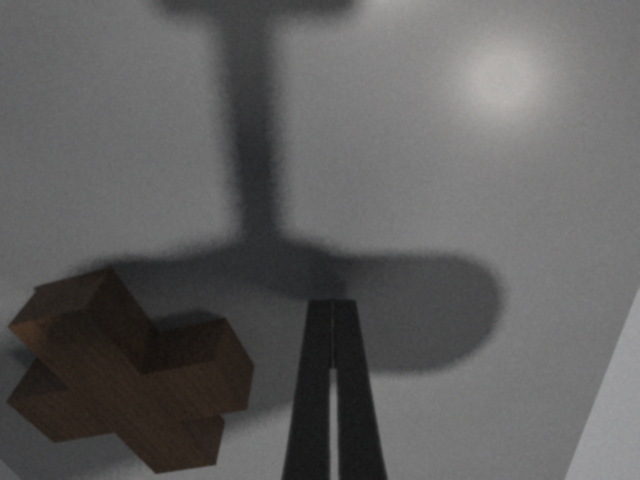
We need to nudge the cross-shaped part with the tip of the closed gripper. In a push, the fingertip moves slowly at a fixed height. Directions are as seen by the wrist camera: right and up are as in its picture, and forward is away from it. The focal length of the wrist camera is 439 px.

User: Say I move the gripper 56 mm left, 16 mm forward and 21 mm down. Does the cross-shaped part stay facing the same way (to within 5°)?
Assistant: Yes.
